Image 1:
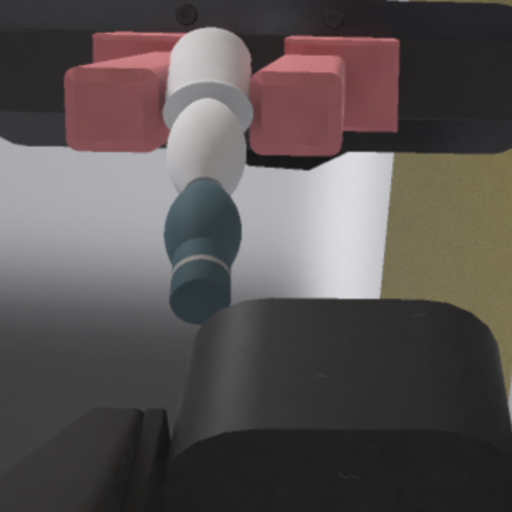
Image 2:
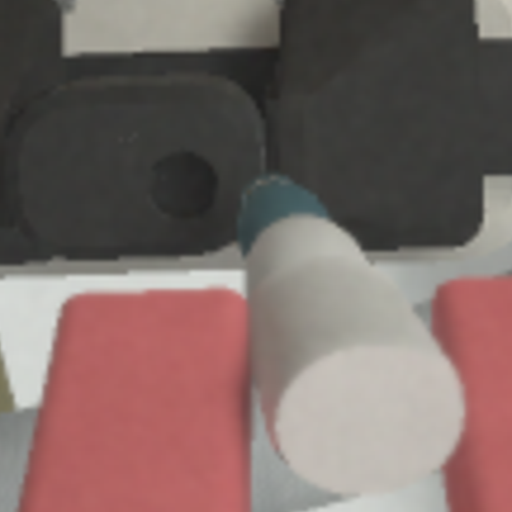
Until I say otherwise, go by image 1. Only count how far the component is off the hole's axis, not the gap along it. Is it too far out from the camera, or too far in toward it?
Too far out from the camera, 2.1 mm.
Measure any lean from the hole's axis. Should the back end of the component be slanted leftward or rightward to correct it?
It should be slanted rightward.
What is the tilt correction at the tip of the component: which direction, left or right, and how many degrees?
Left, 6°
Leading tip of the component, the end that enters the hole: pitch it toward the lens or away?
Away
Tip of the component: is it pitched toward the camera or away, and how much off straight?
Toward, 4°
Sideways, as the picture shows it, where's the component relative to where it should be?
Too far left
